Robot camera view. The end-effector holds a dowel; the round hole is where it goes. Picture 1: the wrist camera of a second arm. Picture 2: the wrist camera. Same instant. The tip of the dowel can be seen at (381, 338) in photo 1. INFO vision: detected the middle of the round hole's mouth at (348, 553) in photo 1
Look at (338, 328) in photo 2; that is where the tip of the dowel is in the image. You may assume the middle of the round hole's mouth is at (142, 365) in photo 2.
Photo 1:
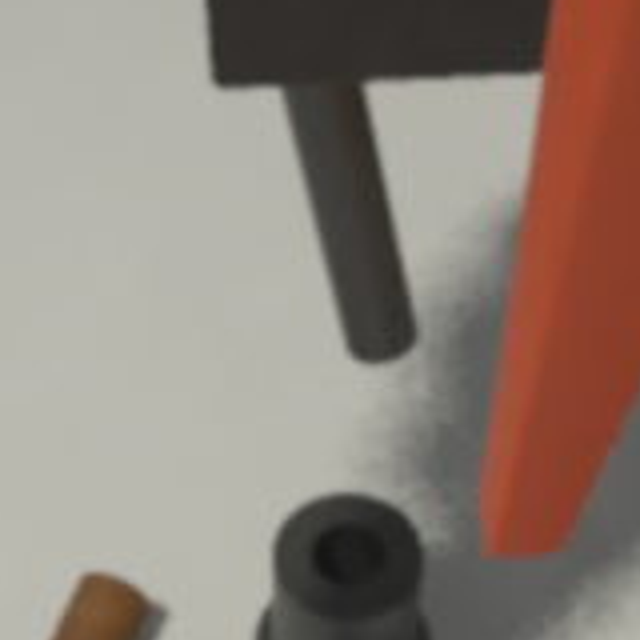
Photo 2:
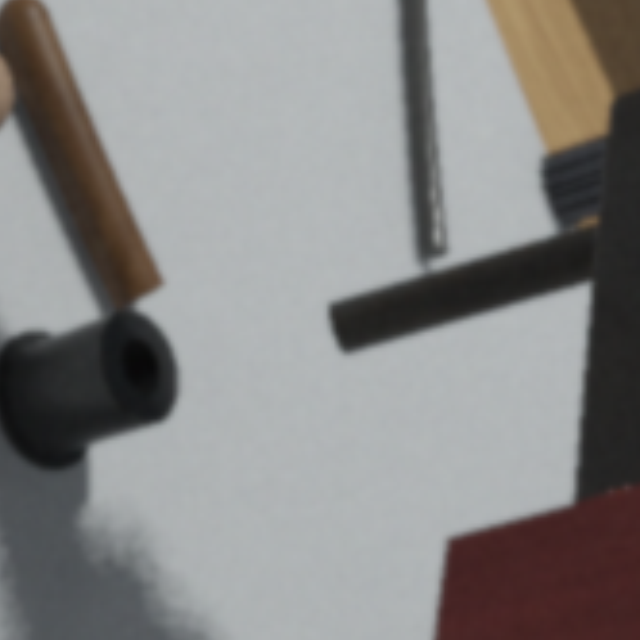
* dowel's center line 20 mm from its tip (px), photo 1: (339, 157)
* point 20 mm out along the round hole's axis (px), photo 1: (355, 438)
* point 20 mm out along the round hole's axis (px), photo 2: (257, 326)
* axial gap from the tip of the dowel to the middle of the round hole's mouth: 31.4 mm
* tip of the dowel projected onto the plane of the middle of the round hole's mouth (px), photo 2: (150, 390)
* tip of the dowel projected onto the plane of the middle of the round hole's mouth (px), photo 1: (366, 531)
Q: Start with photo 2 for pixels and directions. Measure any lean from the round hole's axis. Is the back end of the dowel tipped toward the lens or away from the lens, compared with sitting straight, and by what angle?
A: Away from the lens, 16.0°
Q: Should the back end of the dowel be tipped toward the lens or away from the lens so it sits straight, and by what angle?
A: Toward the lens, 16.0°
